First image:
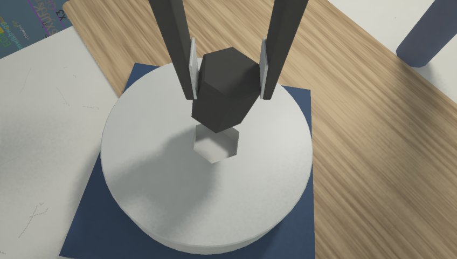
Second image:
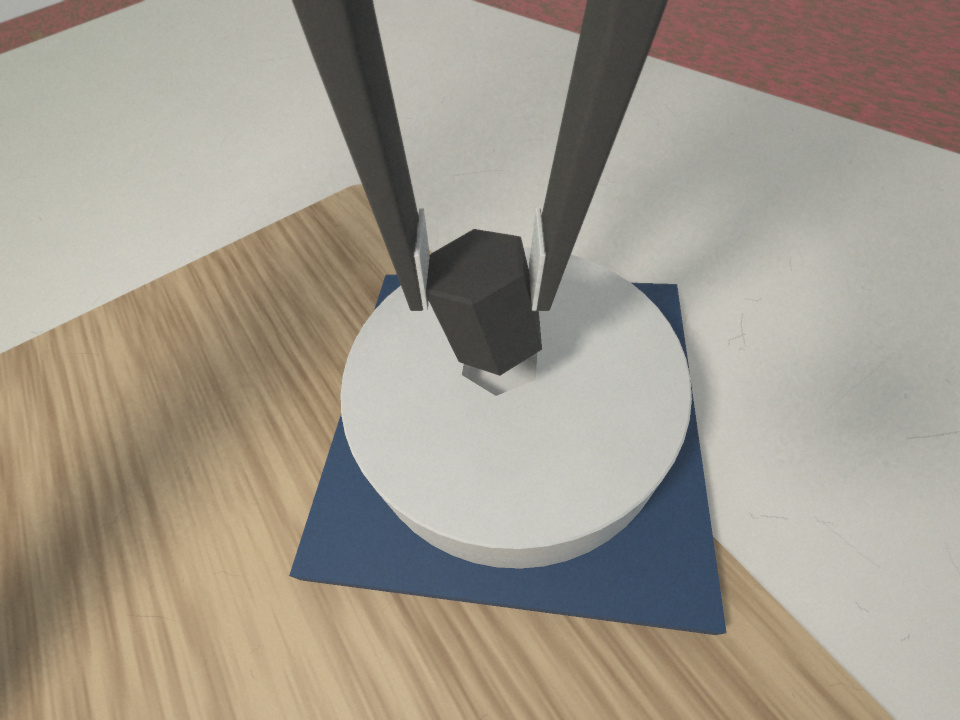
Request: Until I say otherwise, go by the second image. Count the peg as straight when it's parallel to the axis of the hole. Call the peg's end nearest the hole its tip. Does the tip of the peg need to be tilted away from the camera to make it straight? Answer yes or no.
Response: yes
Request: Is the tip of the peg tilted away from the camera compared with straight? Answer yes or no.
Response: no
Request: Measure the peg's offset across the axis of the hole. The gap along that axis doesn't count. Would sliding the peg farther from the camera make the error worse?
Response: No
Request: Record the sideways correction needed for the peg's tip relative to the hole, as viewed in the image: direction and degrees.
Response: Left, 10°
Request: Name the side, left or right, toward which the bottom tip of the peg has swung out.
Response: right
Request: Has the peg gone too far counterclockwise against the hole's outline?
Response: Yes
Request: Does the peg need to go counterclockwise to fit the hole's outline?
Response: No
